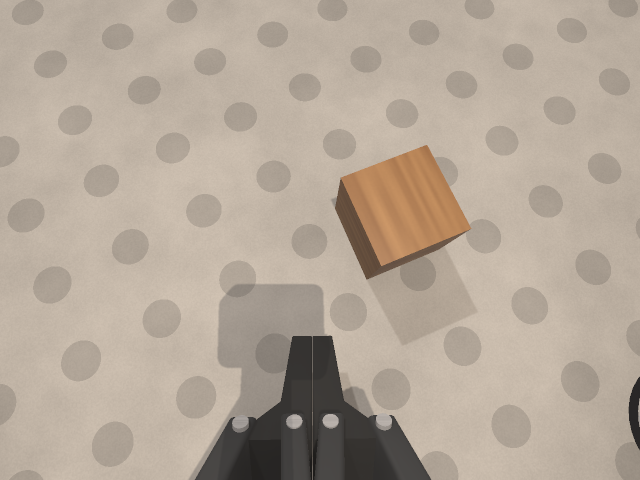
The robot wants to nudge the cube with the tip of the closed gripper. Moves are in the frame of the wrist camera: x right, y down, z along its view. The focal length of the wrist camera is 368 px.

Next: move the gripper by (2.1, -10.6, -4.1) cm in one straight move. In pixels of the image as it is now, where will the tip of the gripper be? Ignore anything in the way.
(379, 45)

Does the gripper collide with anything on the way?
No

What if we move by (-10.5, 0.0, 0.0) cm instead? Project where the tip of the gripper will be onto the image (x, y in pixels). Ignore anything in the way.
(54, 359)

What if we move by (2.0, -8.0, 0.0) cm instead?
(360, 162)
